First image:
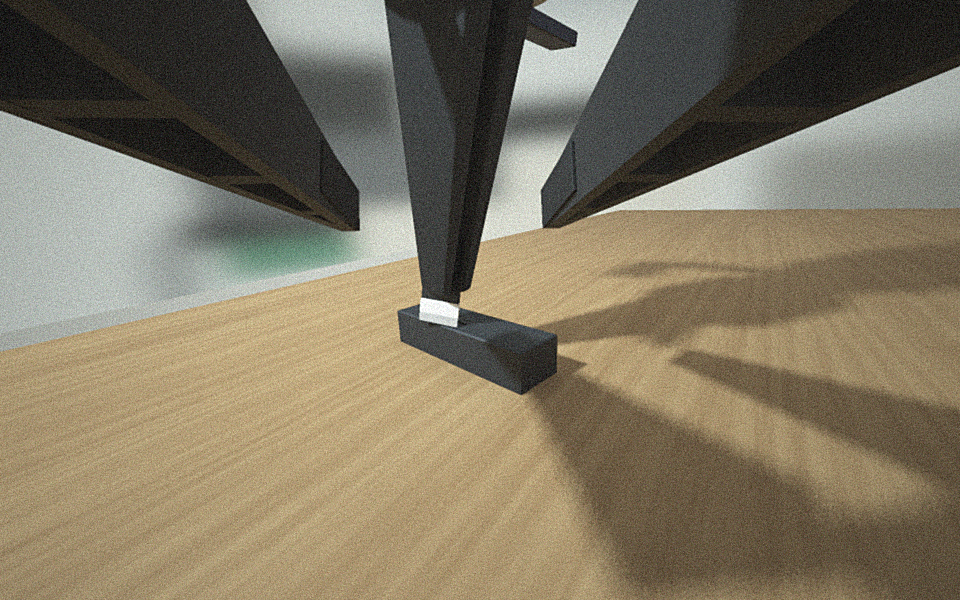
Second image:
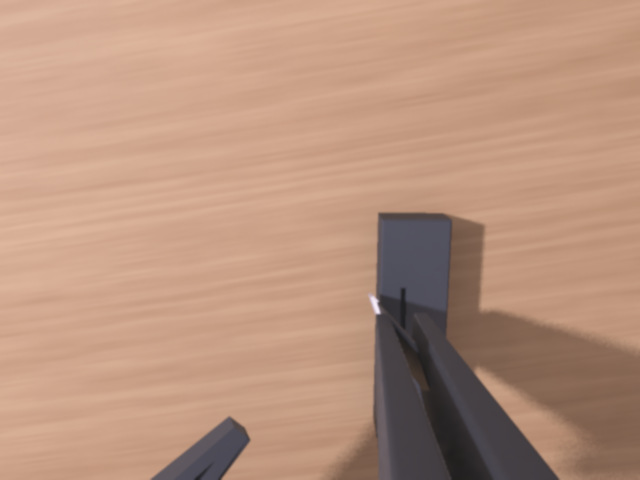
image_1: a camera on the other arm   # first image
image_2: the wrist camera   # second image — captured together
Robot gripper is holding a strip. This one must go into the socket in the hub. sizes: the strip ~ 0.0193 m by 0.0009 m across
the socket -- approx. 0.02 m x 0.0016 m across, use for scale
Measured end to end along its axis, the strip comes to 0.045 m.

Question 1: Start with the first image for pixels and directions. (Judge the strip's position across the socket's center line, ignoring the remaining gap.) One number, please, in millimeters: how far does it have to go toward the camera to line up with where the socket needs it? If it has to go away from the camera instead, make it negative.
-5.7 mm
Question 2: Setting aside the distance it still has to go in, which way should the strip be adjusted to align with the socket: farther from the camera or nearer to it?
Farther
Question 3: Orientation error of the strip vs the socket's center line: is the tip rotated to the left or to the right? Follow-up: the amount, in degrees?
Left, 9°
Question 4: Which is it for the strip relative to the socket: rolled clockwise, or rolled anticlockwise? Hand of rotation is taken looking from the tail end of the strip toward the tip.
Anticlockwise
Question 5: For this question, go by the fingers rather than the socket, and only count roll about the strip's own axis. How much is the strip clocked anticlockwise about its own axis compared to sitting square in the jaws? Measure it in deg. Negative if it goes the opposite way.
20
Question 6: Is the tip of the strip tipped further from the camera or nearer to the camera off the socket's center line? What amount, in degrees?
Nearer, 7°
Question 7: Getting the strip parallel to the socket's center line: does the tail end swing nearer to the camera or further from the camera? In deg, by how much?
Nearer, 7°
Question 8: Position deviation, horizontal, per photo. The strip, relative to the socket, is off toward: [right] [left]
Left
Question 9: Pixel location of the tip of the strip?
[438, 323]
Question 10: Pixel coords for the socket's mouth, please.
[452, 319]
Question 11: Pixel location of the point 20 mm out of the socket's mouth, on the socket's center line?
[449, 277]
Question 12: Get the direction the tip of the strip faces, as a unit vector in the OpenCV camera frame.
[-0.10, 0.98, 0.15]
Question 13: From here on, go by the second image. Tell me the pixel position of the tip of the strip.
[378, 318]
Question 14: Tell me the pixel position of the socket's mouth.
[402, 316]
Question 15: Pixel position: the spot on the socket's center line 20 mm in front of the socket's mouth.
[411, 337]
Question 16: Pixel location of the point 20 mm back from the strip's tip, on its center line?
[395, 339]
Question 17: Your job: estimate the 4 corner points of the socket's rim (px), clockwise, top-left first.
[401, 288], [406, 288], [404, 343], [399, 343]
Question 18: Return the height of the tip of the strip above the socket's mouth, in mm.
1.0 mm
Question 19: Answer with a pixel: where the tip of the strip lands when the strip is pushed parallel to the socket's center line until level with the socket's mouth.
[377, 317]
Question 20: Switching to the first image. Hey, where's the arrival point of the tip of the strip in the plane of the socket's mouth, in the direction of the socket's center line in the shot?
[438, 325]
